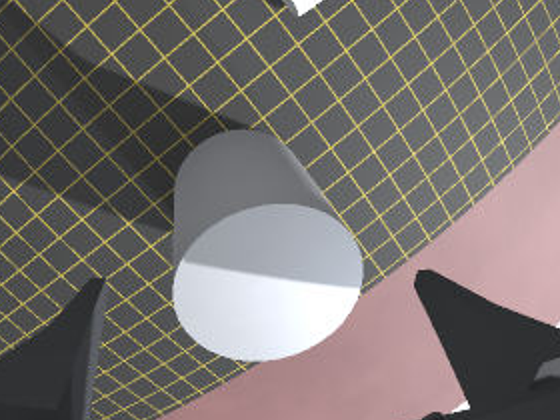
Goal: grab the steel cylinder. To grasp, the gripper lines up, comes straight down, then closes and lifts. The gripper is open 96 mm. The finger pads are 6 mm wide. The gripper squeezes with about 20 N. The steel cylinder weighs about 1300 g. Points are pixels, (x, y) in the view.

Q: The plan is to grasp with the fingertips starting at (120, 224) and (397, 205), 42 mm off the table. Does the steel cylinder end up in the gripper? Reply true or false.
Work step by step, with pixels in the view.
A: Way in: clear.
The fingers overlap it by 29 mm from their tips.
Width at the pads: 55 mm
Once gripped, the pads press on it head-on.
Weight: about 1300 g
Center of mass: (252, 233), 9 mm horizontally from the middle of where it's gripped
The pads can hold that.
Answer: true
